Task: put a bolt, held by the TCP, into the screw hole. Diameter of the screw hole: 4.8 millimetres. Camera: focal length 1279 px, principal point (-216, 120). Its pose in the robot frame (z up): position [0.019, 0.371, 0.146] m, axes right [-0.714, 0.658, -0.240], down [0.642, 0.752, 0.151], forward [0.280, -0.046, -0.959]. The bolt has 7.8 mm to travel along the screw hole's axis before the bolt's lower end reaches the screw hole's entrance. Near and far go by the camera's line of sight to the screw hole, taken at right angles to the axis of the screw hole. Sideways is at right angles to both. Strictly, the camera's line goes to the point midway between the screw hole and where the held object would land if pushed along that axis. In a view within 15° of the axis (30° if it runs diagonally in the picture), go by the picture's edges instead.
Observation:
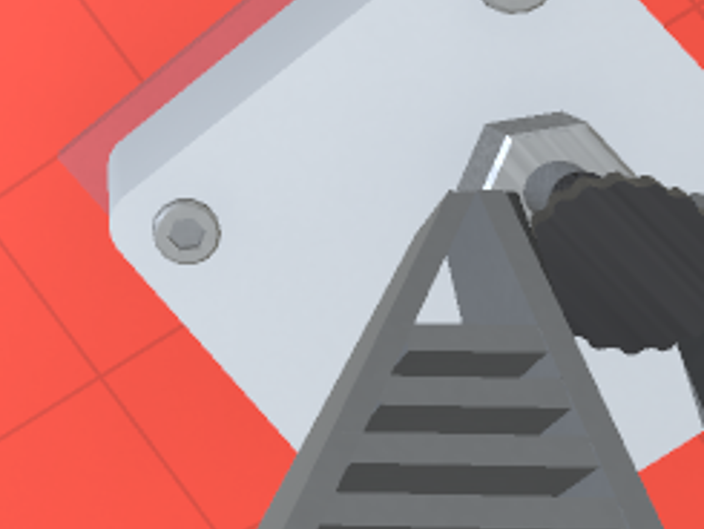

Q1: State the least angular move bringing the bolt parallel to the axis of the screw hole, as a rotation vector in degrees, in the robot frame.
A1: [-10, -8, 0]

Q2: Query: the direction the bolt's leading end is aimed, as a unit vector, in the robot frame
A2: [-0.14, 0.17, -0.98]

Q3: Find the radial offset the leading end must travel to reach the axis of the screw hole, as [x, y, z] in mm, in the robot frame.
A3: [0.0, 1.5, 0.0]

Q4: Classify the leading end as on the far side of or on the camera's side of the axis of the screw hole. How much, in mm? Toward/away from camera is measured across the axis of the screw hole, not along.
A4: camera's side, 1.4 mm

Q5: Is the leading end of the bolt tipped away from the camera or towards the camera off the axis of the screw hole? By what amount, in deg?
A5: away, 12°

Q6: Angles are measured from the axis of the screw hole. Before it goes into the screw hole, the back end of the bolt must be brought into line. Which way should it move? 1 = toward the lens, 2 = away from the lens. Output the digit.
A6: 2
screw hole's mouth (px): (558, 191)
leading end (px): (581, 198)
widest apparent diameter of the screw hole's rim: 70 px
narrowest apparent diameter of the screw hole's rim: 61 px
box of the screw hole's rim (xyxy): [523, 160, 593, 222]
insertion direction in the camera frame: [0.24, -0.15, 0.96]
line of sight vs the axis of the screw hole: 21°
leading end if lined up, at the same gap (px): (596, 214)
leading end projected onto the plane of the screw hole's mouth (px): (545, 176)
